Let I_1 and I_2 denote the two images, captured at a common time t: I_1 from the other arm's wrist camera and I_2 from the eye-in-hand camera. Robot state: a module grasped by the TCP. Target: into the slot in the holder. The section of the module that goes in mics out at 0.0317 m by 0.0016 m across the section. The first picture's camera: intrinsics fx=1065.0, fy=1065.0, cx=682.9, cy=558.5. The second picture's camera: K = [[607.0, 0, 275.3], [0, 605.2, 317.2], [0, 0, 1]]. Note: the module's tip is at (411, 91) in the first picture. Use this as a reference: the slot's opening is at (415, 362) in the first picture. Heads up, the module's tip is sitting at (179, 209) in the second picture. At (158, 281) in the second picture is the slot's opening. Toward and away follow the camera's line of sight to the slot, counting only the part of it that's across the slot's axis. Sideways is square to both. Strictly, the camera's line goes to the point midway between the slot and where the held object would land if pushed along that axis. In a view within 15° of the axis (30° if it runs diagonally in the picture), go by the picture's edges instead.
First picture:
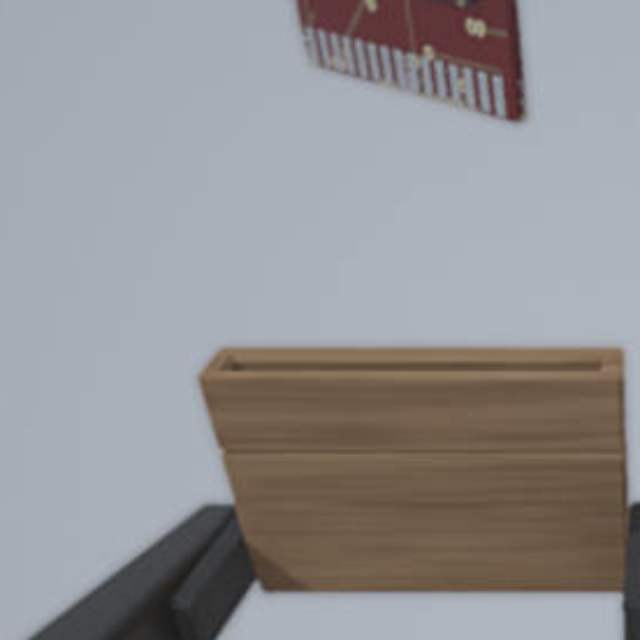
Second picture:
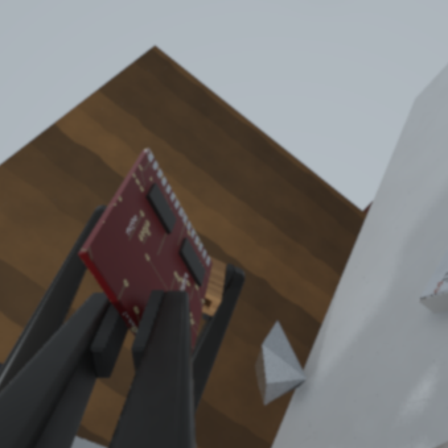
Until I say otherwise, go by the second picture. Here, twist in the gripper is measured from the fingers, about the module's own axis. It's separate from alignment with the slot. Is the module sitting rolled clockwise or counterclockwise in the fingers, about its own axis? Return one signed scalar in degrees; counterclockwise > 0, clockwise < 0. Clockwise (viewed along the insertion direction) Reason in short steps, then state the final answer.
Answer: Across its tip, its midline runs from (145, 148) to (209, 263)
Square in the fingers, that would run from (172, 143) to (186, 268)
So it's rolled about 22° counterclockwise
Answer: 22
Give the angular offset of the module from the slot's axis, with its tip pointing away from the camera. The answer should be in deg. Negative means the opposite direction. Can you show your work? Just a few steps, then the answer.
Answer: Tip at (179, 209)
50 mm back along its center line: (134, 330)
If it were straight, that would be at (139, 318)
The difference has a component of 12.9 px away from the camera
At about 4.99 px/mm, that's 12.9 / 4.99 = 2.6 mm
Its back end leans asin(2.6 / 50) = 3° that way, so its tip points toward the camera
Answer: -3
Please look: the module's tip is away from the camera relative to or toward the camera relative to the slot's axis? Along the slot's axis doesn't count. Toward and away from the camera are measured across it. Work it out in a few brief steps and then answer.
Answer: The second picture: tip at (179, 209), slot at (158, 281)
The first picture: tip at (411, 91), slot at (415, 362)
Let g be the gap along the axis, d the offset away from the second picture's camera, and s the offset to the right in the second picture
s ≈ -1.1 mm
In the second picture it looks -17.8 mm out along the axis: 0.49 g + 0.87 d + 0.01 s = -17.8
In the first picture it looks 26.5 mm out along the axis: 0.9 g - 0.42 d - 0.07 s = 26.5
Solving: g = 15.7 mm, d = -29.3 mm
Answer: toward
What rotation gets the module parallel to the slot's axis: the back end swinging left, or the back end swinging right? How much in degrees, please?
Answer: 0 degrees
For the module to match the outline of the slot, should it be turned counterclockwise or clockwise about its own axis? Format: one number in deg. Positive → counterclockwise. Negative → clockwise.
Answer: 39
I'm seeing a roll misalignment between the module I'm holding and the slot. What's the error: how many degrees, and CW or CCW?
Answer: 39° CW
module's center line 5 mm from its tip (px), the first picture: (402, 37)
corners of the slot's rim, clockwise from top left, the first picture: (234, 356), (601, 356), (599, 368), (225, 368)
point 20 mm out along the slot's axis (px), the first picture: (376, 123)
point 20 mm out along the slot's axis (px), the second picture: (146, 318)
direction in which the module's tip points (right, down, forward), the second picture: [0.02, -0.55, 0.83]
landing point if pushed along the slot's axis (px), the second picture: (187, 187)
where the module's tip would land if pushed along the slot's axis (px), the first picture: (432, 243)
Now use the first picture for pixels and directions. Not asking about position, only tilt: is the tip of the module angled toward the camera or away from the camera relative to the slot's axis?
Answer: away
